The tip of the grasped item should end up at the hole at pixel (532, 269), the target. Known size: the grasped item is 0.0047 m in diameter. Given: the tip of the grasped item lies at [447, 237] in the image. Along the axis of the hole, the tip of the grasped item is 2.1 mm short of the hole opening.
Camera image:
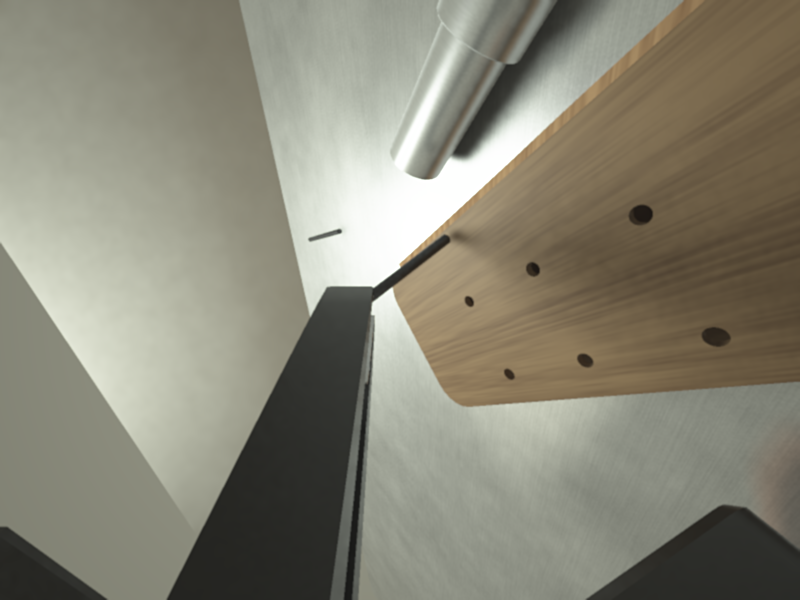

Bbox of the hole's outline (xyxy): [525, 262, 540, 276]
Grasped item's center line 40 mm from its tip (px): [378, 290]
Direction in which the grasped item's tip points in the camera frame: [0.74, -0.59, 0.33]
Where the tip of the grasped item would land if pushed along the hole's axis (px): [451, 236]
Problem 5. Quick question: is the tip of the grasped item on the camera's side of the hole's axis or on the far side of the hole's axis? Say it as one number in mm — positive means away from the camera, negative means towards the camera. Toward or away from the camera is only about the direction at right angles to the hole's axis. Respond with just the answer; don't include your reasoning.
31.1
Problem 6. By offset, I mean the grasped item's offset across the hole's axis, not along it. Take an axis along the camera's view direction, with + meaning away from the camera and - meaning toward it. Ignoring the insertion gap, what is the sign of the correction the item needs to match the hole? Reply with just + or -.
-
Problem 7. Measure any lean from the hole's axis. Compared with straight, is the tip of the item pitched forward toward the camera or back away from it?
The tip is pitched forward toward the camera.
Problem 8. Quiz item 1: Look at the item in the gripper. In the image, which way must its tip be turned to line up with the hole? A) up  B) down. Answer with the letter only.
B
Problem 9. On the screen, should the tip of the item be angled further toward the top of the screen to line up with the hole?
No
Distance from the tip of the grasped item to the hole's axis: 40.0 mm
